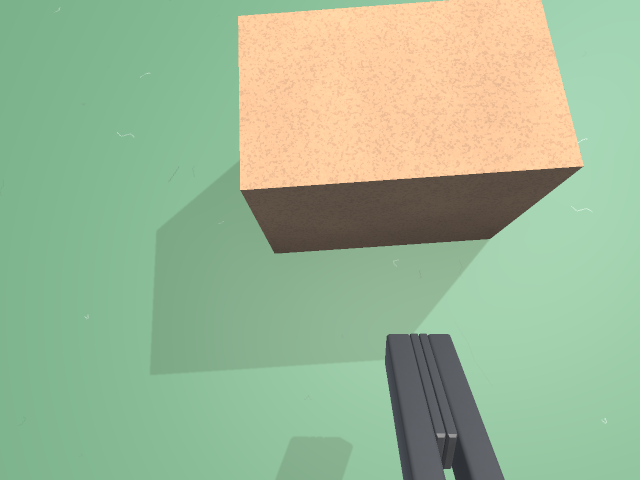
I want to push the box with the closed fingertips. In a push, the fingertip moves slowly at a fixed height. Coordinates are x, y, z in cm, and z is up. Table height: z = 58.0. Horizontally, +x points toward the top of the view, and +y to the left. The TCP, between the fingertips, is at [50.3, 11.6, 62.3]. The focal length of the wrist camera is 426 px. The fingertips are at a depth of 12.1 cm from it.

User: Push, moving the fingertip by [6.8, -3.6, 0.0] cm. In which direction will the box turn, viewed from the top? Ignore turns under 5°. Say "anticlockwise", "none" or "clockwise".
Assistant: anticlockwise
